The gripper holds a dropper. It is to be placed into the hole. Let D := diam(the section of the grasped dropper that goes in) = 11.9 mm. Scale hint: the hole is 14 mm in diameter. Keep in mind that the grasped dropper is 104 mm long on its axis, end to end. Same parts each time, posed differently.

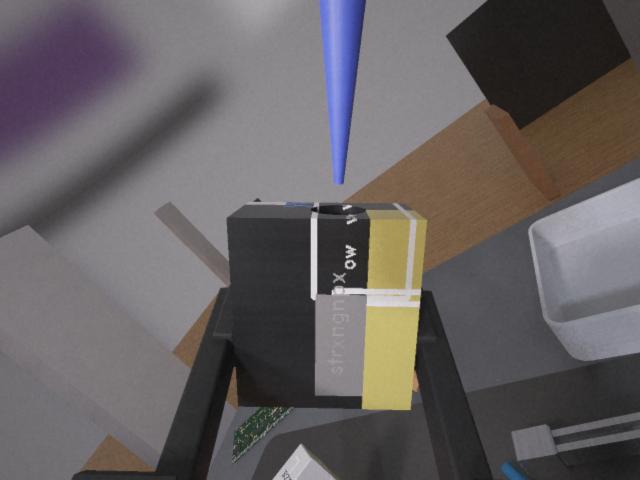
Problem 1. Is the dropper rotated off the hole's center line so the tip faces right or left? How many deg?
0 degrees

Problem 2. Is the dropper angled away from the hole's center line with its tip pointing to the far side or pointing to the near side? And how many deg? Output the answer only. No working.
Far side, 2 degrees

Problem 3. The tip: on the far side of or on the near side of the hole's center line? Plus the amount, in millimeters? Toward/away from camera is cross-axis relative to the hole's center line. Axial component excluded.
Far side, 3.2 mm
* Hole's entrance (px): [338, 209]
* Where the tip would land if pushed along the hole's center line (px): [338, 207]

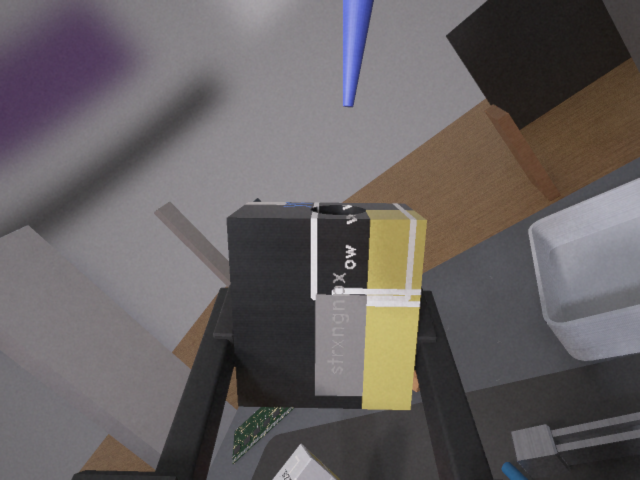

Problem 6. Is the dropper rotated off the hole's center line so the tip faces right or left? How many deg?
Left, 4 degrees

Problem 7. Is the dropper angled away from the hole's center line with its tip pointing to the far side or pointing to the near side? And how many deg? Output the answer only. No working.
Near side, 3 degrees

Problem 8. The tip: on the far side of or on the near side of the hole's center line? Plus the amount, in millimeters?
Near side, 1.9 mm
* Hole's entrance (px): [338, 209]
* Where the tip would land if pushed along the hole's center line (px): [345, 211]

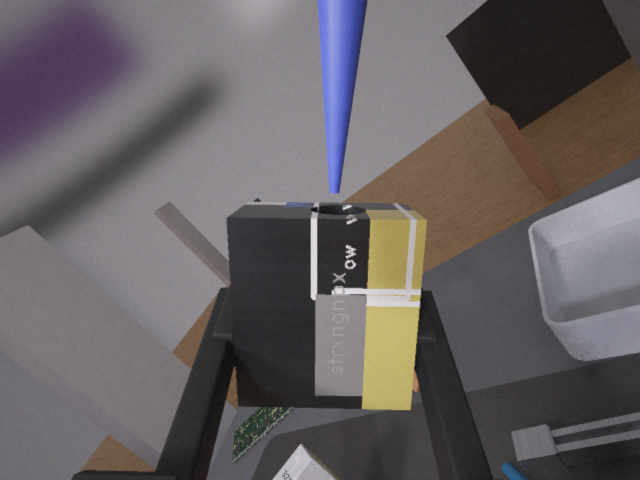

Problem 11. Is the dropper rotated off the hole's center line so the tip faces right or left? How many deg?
Left, 1 degree

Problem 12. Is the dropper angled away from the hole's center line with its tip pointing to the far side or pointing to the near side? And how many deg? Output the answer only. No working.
Far side, 4 degrees

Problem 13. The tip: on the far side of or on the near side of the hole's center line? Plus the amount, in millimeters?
Near side, 1.8 mm
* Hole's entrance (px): [338, 209]
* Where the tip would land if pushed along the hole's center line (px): [334, 210]

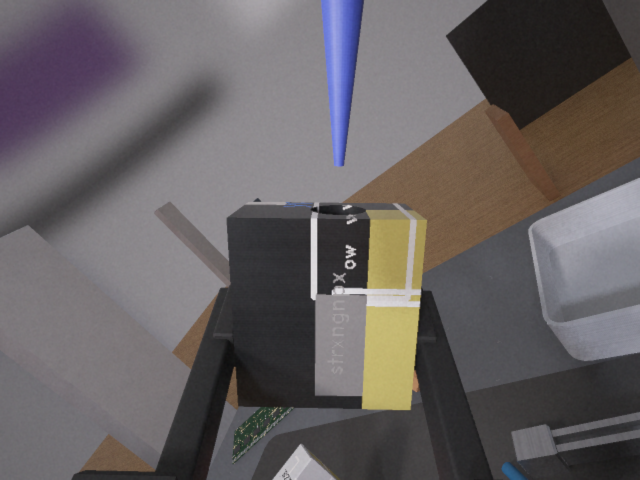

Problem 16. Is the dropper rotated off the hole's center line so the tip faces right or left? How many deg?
0 degrees

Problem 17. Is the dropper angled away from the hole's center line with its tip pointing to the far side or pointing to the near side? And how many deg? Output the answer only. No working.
0 degrees

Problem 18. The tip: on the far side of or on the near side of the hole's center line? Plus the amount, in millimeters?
0.0 mm
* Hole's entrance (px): [338, 209]
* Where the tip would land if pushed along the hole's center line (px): [338, 209]

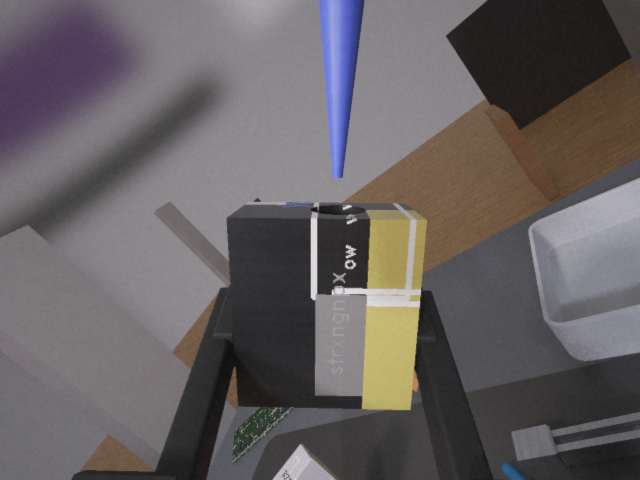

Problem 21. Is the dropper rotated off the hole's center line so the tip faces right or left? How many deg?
0 degrees

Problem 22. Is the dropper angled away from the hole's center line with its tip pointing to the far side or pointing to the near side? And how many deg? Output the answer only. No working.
0 degrees

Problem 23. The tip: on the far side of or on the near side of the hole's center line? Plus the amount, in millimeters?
Near side, 0.7 mm
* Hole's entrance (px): [338, 209]
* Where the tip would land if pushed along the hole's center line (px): [337, 210]

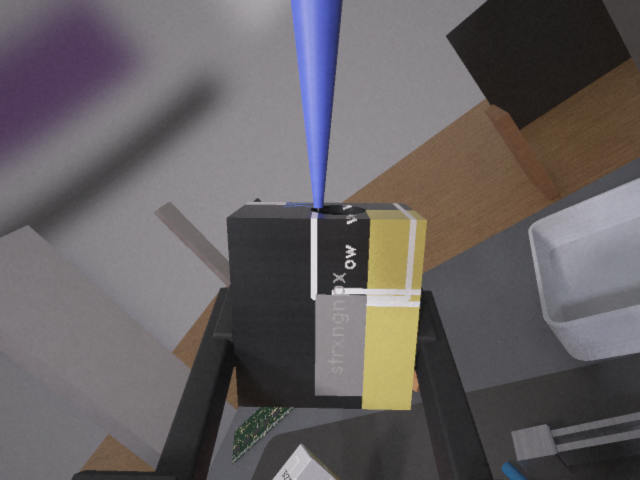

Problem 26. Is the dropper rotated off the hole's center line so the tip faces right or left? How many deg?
Right, 1 degree

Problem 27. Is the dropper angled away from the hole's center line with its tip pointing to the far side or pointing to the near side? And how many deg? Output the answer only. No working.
0 degrees

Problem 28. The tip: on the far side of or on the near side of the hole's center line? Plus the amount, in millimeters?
Far side, 2.2 mm
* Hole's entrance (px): [338, 209]
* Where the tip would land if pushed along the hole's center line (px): [318, 207]
